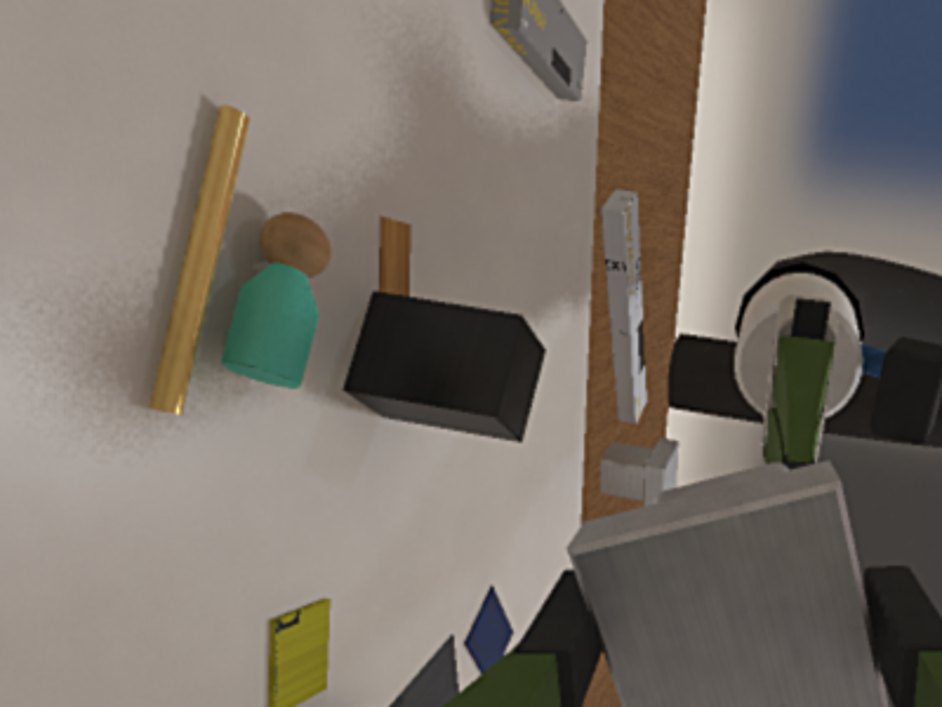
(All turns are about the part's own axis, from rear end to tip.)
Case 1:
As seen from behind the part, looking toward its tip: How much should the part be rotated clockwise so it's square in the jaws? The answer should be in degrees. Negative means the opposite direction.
14
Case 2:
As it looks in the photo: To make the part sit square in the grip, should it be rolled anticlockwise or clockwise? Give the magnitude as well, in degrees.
14° clockwise
